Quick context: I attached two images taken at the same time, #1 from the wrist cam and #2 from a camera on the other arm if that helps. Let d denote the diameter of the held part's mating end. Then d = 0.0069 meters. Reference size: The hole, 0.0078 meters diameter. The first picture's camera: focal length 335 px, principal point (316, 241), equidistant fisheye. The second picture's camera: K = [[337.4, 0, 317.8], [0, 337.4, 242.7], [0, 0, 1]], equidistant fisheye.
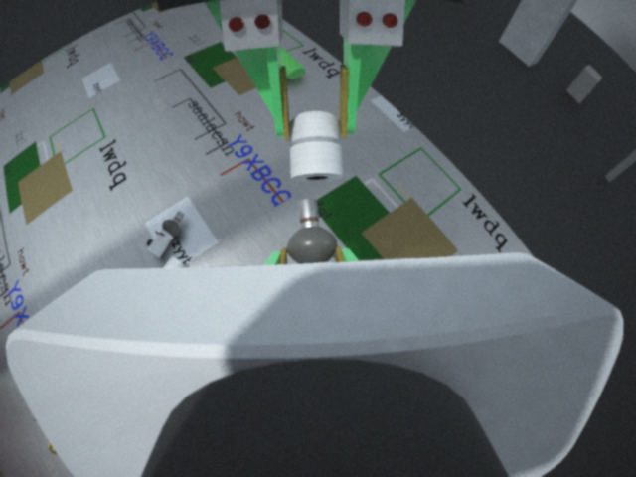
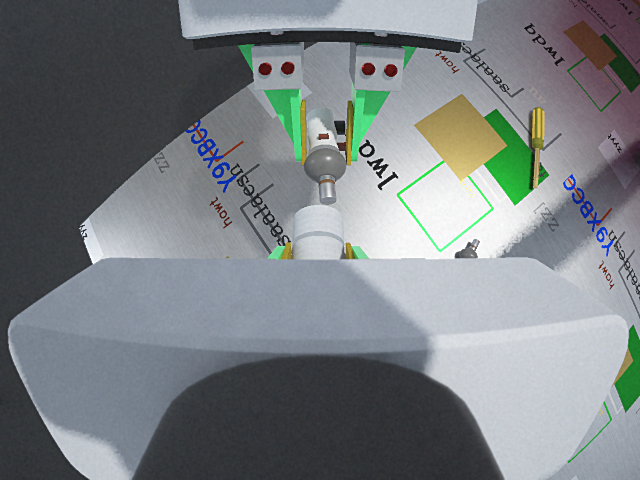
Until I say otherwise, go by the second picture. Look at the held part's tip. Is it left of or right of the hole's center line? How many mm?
Right, 4.1 mm
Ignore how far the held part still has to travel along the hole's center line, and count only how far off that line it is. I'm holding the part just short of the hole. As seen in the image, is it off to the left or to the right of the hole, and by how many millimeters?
To the right, 4.1 mm
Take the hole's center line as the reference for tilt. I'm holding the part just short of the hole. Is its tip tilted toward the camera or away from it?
Away from the camera.
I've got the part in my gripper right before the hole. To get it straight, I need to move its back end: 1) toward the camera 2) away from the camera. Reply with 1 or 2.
2
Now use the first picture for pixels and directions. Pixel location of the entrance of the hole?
(317, 177)
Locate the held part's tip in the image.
(307, 201)
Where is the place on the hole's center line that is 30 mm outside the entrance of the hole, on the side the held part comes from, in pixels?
(320, 257)
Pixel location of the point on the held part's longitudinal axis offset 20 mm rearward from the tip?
(313, 254)
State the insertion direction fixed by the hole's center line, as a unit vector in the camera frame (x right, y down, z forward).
[-0.04, -1.00, -0.01]
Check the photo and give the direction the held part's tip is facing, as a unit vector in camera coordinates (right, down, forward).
[-0.11, -0.98, 0.14]
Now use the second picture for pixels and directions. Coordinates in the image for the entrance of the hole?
(318, 220)
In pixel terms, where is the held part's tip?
(328, 200)
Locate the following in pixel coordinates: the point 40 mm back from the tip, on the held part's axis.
(321, 127)
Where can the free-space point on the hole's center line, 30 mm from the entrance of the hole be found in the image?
(318, 165)
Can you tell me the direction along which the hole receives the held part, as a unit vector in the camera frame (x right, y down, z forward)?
[0.00, 0.86, -0.52]
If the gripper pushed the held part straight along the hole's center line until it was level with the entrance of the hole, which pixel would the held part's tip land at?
(328, 218)
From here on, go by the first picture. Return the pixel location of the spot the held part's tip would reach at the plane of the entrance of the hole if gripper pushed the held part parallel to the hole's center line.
(306, 177)
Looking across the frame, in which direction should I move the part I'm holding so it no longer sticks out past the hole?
To the right.
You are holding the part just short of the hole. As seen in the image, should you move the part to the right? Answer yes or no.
Yes
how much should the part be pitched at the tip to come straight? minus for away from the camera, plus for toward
+8.9°
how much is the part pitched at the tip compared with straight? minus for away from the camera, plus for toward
-8.9°
